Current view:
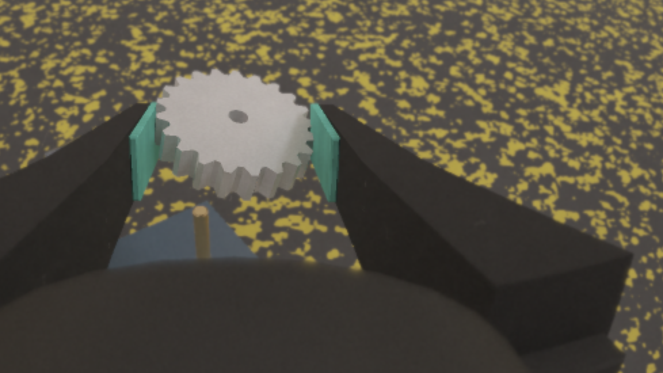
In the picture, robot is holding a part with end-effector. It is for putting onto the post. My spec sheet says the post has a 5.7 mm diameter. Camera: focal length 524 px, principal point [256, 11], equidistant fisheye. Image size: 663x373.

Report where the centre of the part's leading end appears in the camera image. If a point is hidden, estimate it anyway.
[231, 141]

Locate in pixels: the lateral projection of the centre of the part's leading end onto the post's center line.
[195, 132]

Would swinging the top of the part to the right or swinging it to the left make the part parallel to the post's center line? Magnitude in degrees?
11 degrees left

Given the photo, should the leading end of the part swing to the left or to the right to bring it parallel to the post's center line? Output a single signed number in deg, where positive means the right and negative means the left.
11

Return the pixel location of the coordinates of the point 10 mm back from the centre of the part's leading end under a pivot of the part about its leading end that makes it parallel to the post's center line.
[231, 116]

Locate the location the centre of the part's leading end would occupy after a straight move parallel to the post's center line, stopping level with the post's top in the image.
[231, 219]

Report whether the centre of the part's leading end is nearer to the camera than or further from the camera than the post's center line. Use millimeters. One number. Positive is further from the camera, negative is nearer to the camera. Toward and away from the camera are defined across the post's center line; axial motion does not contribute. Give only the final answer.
-4.9

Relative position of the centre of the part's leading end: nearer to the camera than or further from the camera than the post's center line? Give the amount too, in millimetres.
4.9 mm nearer

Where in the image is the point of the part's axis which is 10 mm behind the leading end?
[238, 116]

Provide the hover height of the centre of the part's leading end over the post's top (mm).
36.9

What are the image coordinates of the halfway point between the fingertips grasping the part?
[234, 130]

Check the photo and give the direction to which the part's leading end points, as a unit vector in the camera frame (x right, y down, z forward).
[-0.23, 0.87, 0.43]

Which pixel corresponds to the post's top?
[200, 210]
